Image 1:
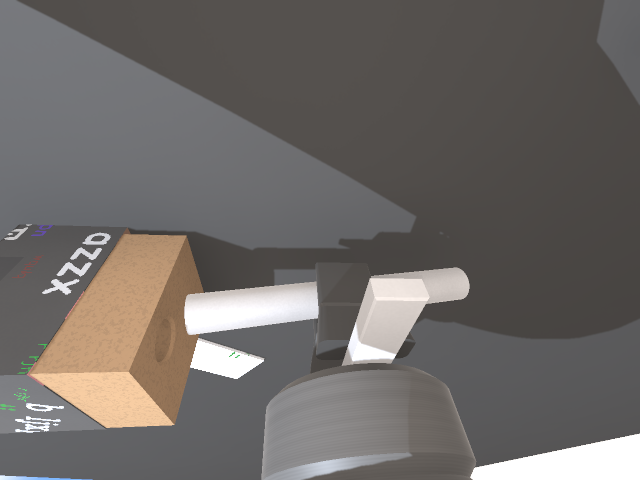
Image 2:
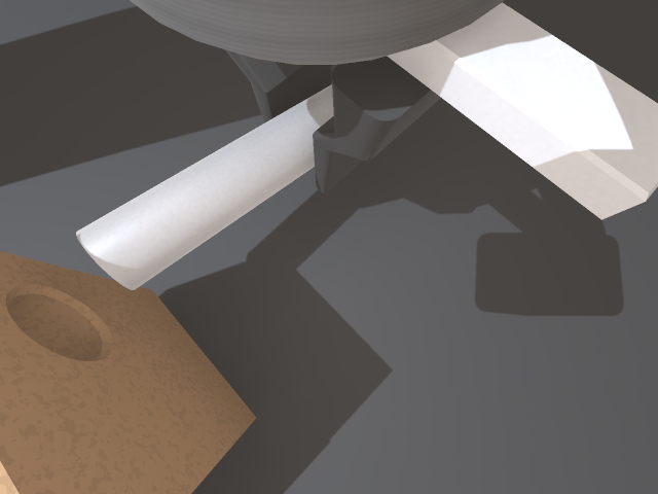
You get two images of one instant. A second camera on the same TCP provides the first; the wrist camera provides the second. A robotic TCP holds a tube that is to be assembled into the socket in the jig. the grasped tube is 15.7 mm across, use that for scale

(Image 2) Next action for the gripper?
Swing the tube's tail end 6° toward the top of the picture and 7° nearer to the camera, pivoting on its leading end. Shift the tube 0.38 cm toward the bottom of the picture and 0.99 cm nearer to the camera. Then push it straight in.
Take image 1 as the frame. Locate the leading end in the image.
[189, 314]
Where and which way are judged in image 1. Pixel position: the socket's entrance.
[166, 340]
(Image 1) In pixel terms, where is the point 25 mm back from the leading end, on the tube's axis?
[254, 306]
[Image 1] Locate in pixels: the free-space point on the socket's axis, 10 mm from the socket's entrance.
[192, 339]
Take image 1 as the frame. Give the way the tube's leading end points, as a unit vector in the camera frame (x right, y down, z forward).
[-0.97, 0.07, -0.23]
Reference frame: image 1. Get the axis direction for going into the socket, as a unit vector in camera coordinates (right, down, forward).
[-0.99, -0.02, -0.10]
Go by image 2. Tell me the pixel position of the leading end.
[107, 261]
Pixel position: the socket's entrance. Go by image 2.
[66, 321]
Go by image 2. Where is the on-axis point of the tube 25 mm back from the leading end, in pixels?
[209, 197]
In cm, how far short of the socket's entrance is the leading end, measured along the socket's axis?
0.92 cm
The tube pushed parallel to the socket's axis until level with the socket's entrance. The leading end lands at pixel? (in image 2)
[69, 291]
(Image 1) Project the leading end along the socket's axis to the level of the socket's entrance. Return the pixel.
[164, 314]
